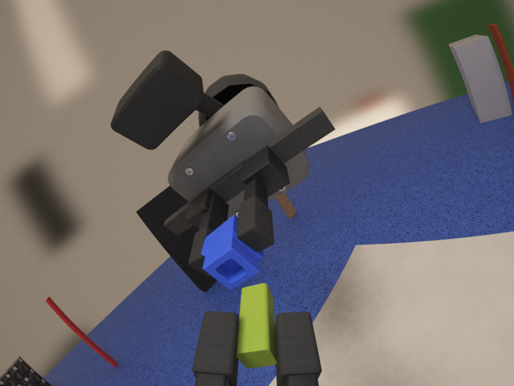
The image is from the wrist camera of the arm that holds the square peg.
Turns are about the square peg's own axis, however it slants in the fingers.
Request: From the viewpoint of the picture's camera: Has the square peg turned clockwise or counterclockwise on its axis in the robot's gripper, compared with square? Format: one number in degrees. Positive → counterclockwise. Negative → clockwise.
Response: 18
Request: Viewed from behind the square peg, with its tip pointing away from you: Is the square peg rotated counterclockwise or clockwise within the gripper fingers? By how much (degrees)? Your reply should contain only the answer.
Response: 18 degrees counterclockwise
